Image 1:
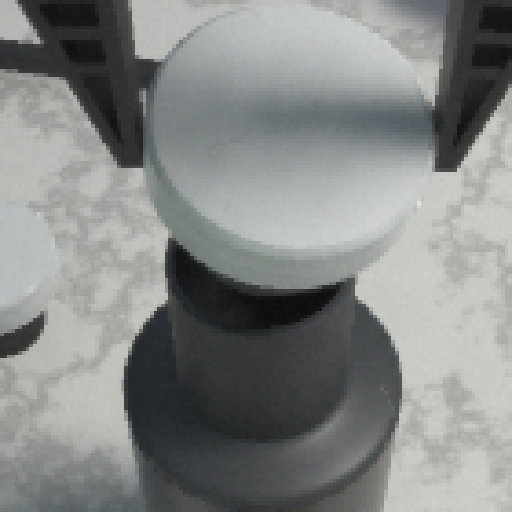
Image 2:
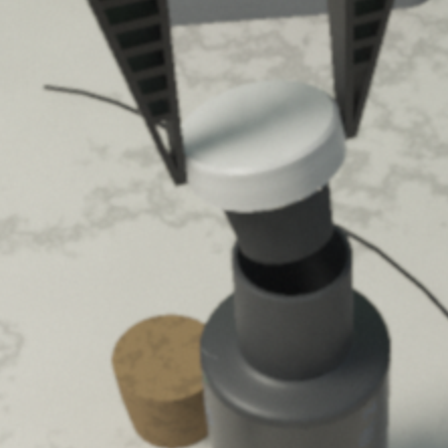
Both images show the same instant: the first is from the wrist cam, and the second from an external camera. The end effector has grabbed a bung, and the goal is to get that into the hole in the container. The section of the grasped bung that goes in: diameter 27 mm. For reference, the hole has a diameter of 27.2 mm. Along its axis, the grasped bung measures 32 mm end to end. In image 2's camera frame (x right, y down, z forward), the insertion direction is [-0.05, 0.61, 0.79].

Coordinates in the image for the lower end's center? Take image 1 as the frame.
(268, 225)
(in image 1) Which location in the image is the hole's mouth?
(260, 256)
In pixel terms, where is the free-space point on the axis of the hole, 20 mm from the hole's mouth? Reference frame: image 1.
(259, 170)
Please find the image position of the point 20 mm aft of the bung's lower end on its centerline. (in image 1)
(282, 162)
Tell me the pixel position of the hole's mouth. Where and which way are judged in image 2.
(292, 254)
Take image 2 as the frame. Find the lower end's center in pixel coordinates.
(286, 233)
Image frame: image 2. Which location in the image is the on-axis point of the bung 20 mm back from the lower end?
(267, 165)
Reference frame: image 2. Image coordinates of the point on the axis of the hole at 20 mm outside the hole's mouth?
(290, 197)
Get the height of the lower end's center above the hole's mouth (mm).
8 mm
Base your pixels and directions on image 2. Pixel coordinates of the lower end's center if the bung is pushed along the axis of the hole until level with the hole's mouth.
(287, 255)
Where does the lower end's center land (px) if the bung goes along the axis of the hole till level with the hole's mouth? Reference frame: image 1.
(268, 257)
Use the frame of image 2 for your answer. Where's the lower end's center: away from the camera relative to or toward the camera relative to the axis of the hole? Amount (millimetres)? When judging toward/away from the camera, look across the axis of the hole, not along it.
0 mm
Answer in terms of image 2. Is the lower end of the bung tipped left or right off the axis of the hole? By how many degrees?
Right, 11°
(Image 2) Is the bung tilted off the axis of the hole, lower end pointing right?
Yes
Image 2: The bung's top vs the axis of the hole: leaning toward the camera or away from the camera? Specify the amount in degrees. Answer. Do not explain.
Away, 11°
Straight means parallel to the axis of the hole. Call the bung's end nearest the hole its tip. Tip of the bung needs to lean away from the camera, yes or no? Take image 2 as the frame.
Yes
